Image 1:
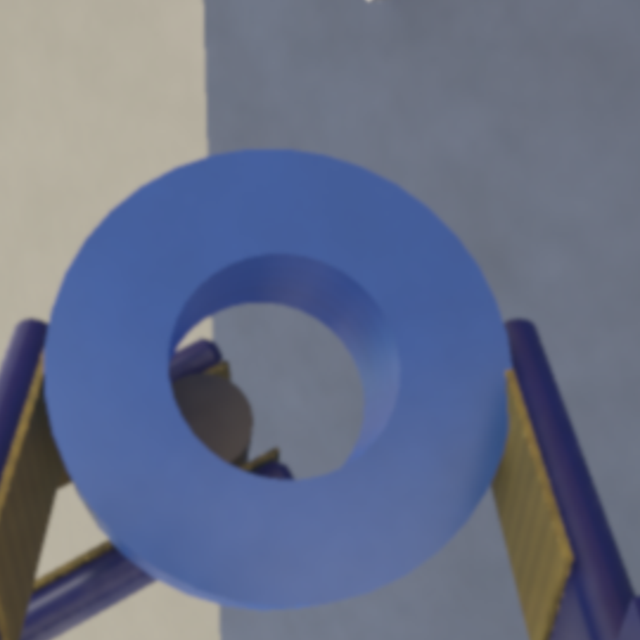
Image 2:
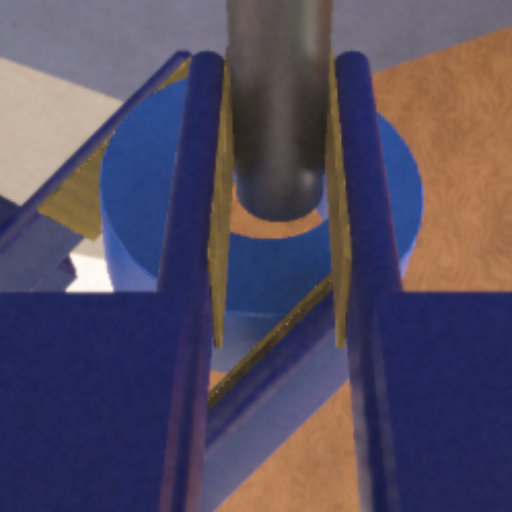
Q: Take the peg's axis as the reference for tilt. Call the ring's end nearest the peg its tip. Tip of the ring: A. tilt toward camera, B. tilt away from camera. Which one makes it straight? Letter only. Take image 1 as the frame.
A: A
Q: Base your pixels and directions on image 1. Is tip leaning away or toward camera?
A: away
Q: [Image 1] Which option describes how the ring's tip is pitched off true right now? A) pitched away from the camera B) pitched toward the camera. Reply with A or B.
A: A
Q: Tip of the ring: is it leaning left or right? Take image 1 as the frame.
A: Left.
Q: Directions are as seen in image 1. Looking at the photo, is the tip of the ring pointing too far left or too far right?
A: It's pointing too far left.
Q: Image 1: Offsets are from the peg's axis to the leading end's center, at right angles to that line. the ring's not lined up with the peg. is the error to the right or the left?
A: to the right
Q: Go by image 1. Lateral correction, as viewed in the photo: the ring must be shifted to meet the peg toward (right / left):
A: Left
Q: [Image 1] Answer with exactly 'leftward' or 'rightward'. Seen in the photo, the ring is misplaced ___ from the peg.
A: rightward
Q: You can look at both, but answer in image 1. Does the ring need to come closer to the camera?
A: Yes.
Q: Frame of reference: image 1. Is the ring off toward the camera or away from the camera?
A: away from the camera
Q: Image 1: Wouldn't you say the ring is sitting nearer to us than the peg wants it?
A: No
